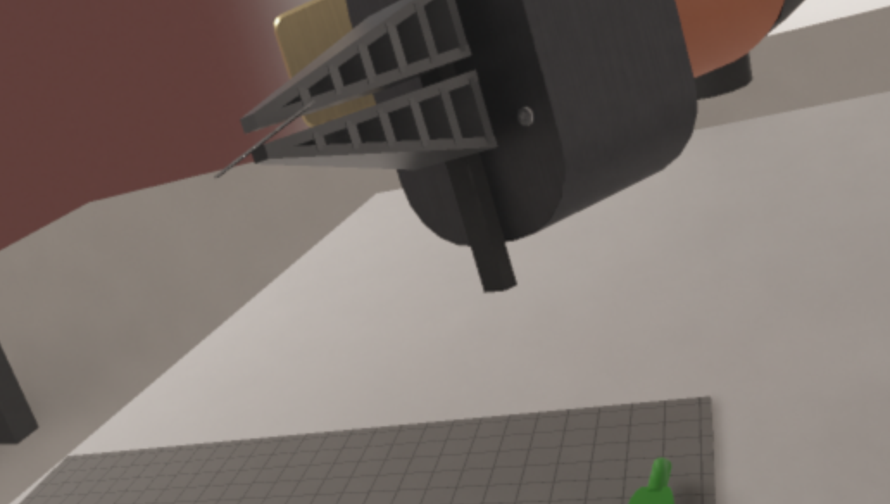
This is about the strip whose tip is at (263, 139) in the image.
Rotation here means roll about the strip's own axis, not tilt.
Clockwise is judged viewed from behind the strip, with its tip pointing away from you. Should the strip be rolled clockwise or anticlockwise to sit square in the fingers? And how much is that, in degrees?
Anticlockwise, 17°
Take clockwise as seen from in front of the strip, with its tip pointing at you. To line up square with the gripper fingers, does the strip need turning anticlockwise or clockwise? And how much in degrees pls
Clockwise, 17°
